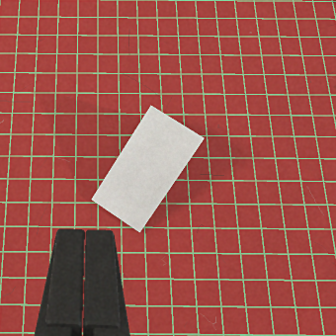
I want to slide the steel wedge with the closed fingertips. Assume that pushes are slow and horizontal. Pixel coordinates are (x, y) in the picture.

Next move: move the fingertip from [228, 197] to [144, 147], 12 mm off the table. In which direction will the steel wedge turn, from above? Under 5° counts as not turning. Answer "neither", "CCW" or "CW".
CCW
